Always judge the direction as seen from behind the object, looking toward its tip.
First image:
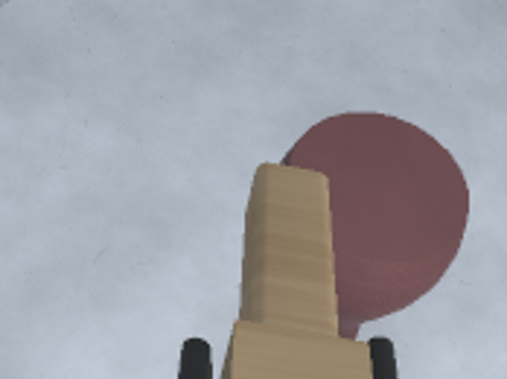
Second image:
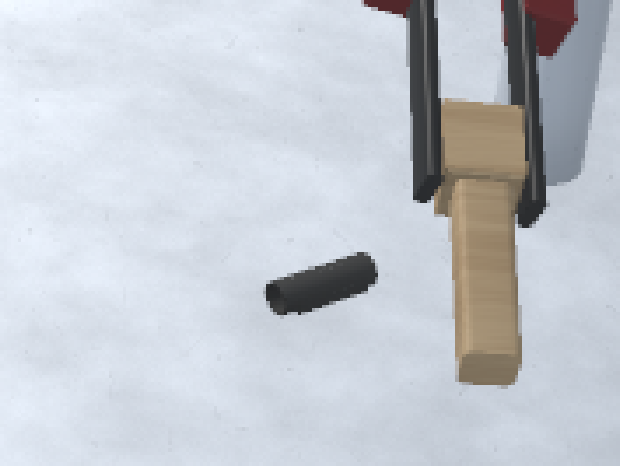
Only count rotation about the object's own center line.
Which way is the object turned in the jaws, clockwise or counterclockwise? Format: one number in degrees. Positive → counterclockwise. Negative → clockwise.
-14

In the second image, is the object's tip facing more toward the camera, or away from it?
Toward
